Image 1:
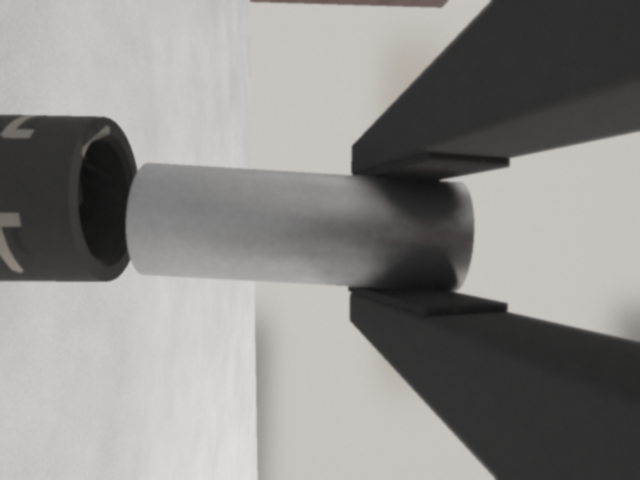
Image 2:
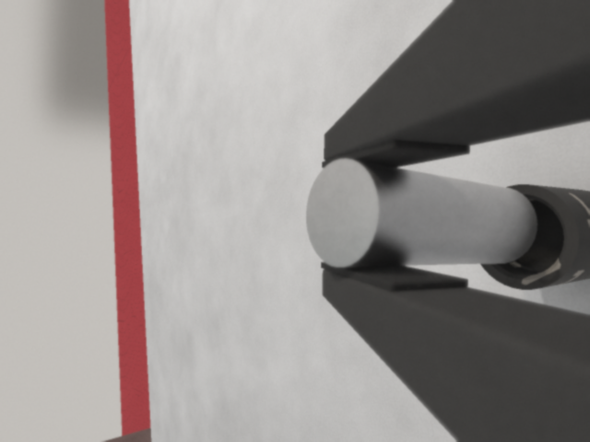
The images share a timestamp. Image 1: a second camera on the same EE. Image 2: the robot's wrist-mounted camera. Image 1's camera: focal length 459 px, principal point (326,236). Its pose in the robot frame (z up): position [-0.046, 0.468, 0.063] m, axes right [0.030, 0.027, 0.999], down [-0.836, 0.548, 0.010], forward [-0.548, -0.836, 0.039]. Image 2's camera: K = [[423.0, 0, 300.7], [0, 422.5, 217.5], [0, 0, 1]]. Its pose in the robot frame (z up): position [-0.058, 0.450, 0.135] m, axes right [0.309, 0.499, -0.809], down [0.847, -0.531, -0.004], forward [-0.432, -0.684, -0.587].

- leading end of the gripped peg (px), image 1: (148,219)
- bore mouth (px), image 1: (110,200)
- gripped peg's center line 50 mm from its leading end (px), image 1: (446,236)
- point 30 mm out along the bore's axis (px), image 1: (299,202)
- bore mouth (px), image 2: (519,236)
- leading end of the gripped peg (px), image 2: (497,225)
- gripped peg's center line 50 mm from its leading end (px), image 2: (345,213)
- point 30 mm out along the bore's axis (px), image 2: (445,240)
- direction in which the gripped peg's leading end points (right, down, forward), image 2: [0.80, 0.05, 0.59]
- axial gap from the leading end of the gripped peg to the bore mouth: 0.49 cm
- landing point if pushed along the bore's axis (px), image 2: (507,225)
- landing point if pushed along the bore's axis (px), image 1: (118,218)
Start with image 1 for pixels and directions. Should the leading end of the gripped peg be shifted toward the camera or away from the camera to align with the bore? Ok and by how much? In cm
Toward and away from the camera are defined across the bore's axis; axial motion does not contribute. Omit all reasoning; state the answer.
toward, 0.29 cm
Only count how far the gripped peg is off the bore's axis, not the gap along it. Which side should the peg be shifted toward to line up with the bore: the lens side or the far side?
the lens side
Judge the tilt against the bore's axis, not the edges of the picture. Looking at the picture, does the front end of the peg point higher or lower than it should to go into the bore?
higher
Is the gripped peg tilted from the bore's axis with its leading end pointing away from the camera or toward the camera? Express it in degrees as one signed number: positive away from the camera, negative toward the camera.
0
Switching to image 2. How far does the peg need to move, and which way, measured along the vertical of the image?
3.0 mm toward the bottom
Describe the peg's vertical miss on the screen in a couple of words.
Too far up
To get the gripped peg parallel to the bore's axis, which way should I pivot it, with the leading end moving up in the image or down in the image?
up
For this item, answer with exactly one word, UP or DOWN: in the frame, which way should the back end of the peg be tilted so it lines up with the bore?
DOWN
